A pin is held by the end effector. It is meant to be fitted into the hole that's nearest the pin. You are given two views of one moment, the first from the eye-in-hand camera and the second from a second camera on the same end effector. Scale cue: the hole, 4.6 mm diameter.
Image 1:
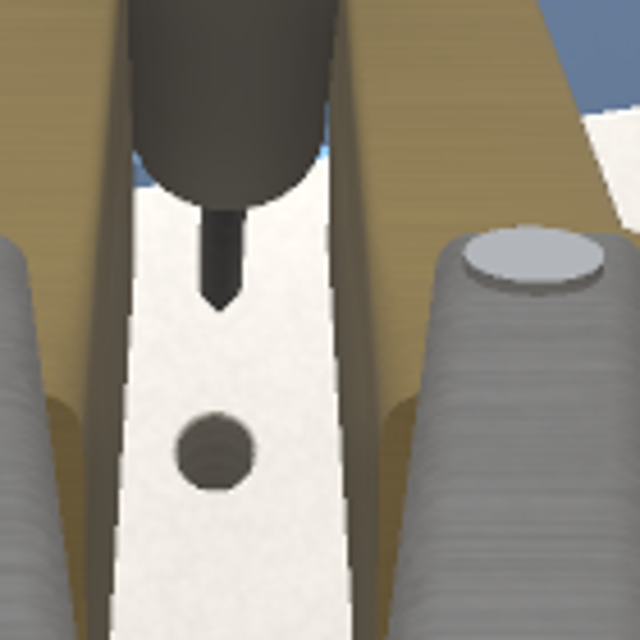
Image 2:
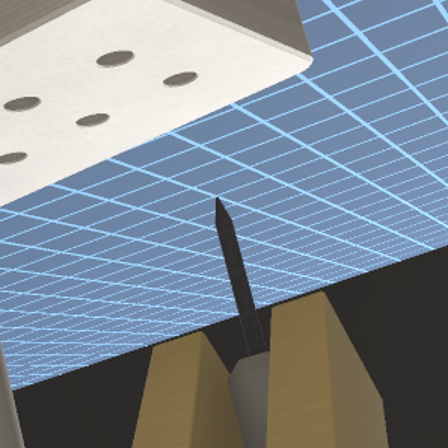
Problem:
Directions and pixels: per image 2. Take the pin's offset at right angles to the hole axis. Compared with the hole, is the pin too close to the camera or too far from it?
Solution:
Too far

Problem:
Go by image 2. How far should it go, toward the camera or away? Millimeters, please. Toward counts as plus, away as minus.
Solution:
+3 mm

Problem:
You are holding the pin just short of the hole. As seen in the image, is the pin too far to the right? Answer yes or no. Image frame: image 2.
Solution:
Yes

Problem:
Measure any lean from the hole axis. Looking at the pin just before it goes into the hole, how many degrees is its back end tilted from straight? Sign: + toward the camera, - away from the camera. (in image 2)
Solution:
-2°

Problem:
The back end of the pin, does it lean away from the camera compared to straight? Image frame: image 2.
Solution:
Yes

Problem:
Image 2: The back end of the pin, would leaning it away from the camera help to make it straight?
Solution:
No
